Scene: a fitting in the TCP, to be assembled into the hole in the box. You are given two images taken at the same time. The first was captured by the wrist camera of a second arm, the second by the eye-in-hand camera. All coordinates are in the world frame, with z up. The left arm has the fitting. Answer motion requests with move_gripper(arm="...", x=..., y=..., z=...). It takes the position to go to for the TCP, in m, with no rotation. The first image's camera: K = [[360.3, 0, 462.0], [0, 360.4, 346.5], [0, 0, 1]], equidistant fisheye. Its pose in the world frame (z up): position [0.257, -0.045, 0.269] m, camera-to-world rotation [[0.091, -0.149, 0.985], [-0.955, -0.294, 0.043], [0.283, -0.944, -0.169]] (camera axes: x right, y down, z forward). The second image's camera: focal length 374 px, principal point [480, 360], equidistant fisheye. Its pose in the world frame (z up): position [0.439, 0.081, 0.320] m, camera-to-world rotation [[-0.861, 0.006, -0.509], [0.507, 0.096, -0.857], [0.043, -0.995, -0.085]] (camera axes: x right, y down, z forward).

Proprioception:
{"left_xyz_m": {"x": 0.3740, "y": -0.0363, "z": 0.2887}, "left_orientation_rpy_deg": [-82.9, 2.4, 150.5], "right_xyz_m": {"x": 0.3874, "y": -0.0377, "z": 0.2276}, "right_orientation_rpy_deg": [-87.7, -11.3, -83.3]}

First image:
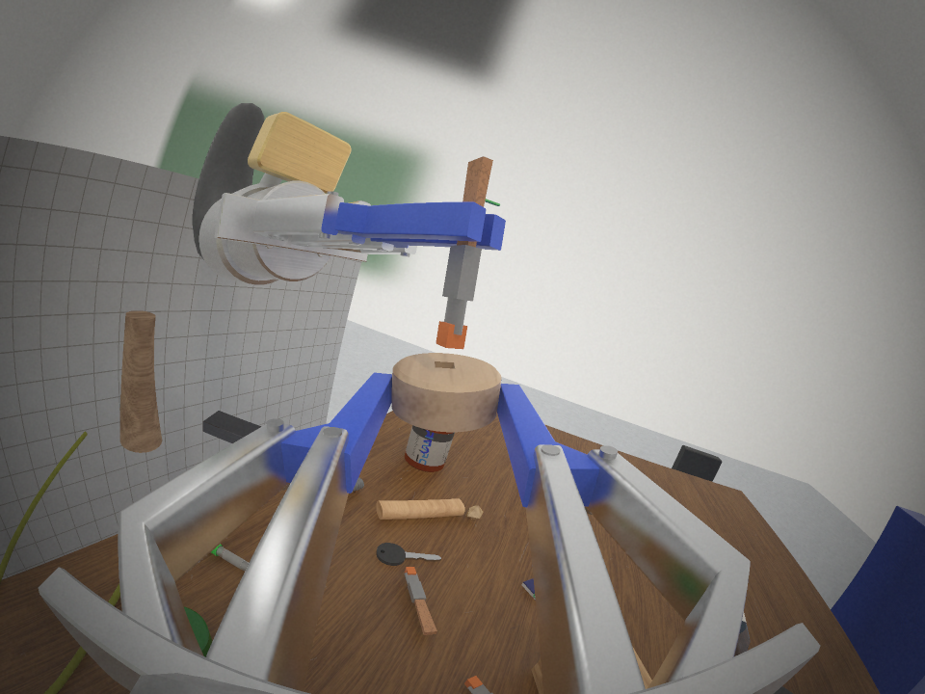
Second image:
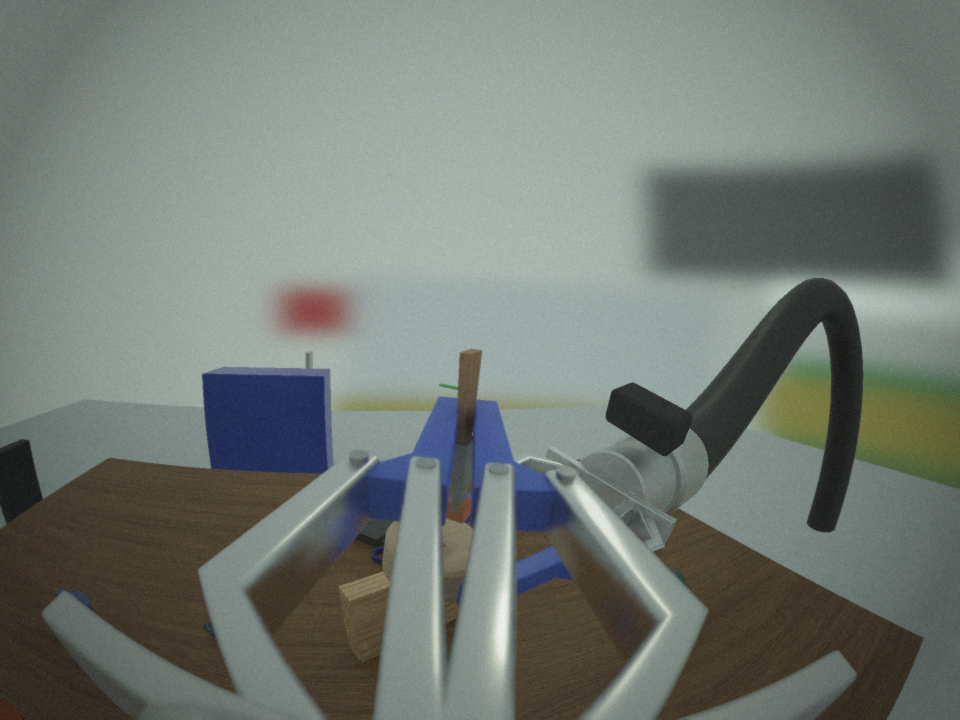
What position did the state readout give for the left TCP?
{"x": 0.3740, "y": -0.0363, "z": 0.2887}
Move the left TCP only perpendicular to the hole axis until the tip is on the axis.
move_gripper(arm="left", x=0.3838, y=-0.0338, z=0.2892)
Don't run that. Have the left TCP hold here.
move_gripper(arm="left", x=0.3740, y=-0.0363, z=0.2887)
